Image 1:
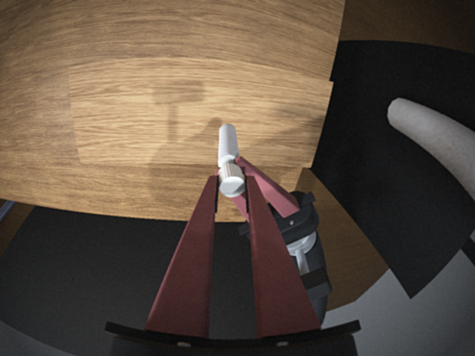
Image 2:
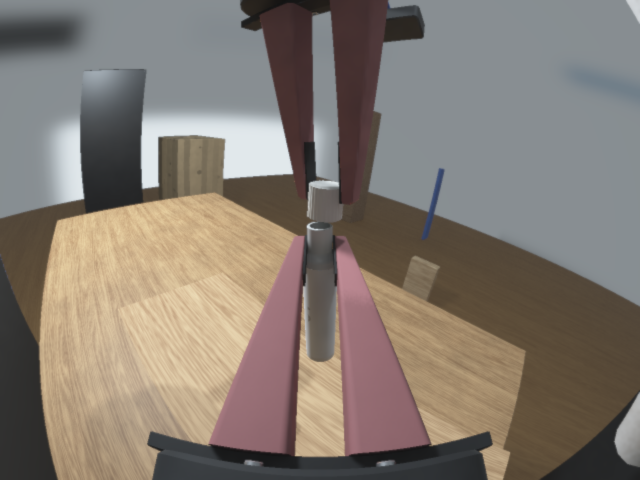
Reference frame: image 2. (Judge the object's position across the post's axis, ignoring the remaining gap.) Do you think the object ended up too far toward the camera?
No

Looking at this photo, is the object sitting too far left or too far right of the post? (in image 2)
It's sitting too far right.

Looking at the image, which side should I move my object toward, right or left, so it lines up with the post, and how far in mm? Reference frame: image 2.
Left, 3 mm

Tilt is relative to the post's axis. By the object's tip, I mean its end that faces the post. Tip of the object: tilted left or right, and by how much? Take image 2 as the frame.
Left by 4°

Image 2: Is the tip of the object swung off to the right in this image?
No.

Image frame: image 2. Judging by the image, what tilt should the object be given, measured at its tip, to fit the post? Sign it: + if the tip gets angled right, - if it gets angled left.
4°
